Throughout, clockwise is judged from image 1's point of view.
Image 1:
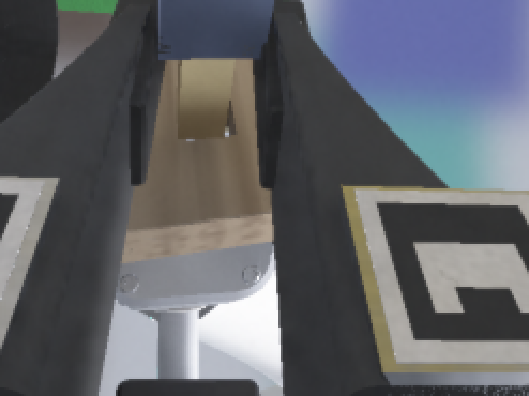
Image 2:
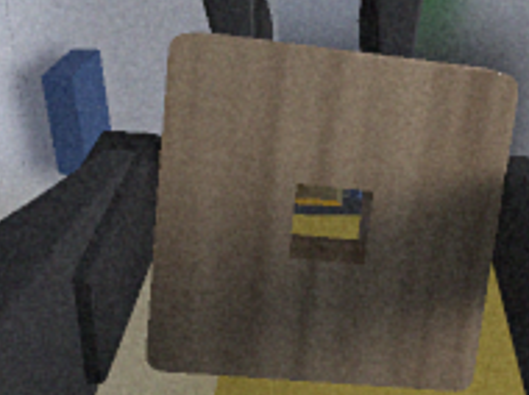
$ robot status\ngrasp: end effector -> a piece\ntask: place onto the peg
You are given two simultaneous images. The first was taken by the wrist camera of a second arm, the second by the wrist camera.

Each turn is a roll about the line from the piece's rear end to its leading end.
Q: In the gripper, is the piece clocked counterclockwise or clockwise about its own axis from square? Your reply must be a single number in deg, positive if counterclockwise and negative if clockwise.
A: +3
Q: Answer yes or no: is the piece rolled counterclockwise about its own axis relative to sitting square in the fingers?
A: Yes
